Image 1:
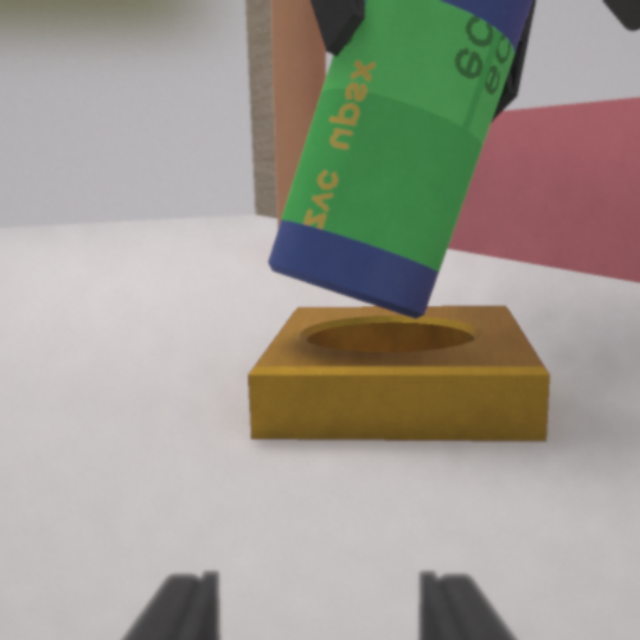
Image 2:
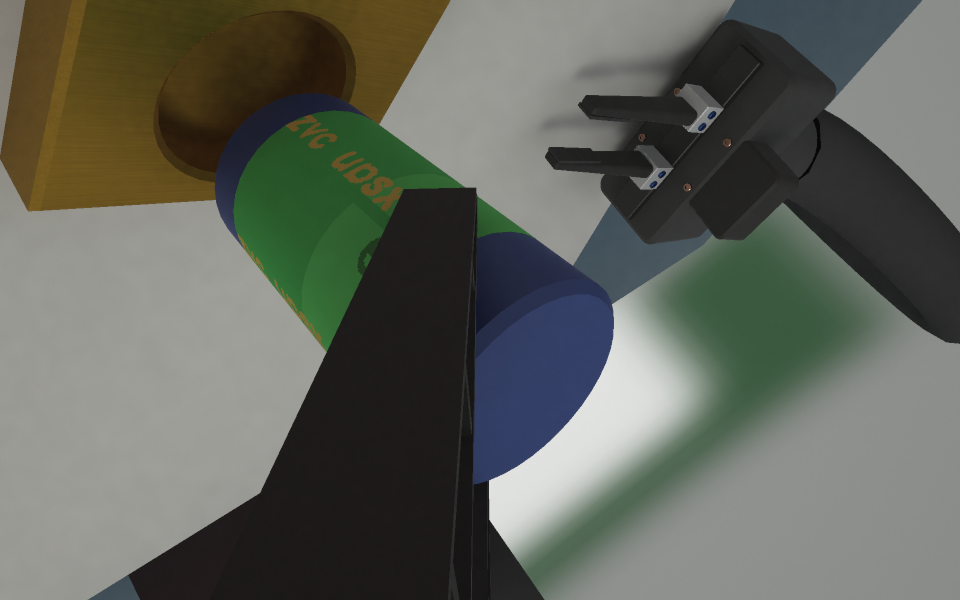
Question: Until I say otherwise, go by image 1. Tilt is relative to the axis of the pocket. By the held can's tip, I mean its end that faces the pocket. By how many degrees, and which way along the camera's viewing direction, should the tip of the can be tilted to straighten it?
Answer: 10° away from the camera
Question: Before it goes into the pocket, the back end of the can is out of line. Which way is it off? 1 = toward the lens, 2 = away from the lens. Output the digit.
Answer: 2
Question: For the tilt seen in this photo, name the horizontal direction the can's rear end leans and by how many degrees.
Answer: Right, 19°
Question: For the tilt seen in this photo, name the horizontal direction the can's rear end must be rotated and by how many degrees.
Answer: Left, 19°
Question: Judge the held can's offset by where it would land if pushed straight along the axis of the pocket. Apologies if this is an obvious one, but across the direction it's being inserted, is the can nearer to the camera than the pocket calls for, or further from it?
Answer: nearer
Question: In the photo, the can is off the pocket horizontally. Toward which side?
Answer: The left side
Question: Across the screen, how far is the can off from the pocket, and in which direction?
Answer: 14.0 mm to the left
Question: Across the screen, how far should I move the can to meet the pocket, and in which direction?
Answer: 14.0 mm to the right
